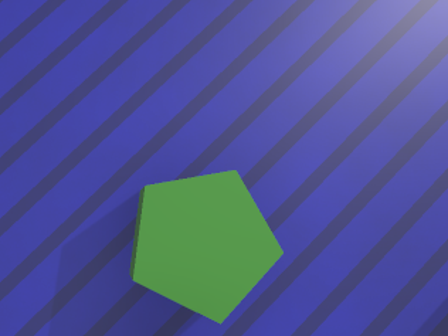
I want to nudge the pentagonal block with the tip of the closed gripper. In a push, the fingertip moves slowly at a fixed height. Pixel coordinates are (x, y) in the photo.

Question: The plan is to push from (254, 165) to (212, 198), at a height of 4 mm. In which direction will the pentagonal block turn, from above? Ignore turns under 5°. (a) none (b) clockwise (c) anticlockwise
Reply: c
